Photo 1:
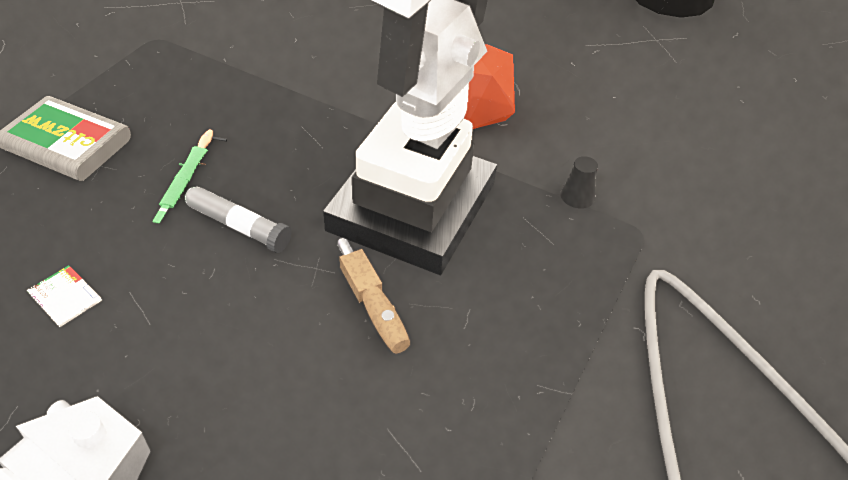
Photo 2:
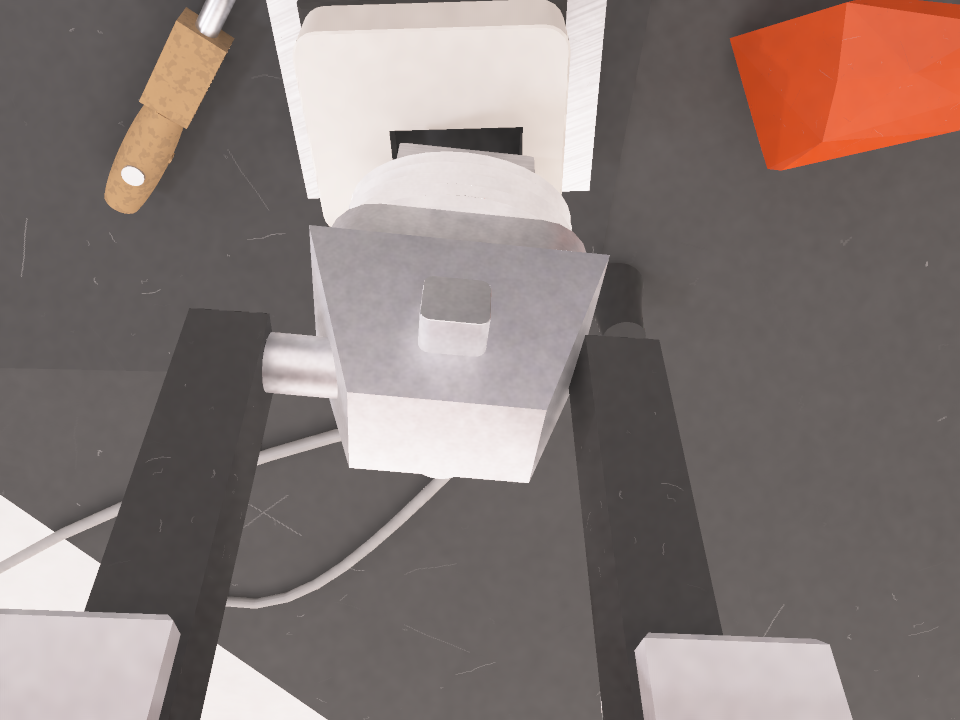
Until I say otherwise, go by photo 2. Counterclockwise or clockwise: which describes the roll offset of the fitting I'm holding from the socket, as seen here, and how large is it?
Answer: Clockwise, 7°.

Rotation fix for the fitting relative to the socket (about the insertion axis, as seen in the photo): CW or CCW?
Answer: CCW

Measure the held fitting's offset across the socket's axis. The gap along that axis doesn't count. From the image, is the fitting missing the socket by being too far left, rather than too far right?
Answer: No

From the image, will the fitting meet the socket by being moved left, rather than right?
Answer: Yes

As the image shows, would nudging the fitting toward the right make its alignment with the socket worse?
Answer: Yes

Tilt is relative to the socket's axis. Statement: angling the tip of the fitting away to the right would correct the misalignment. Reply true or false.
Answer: false
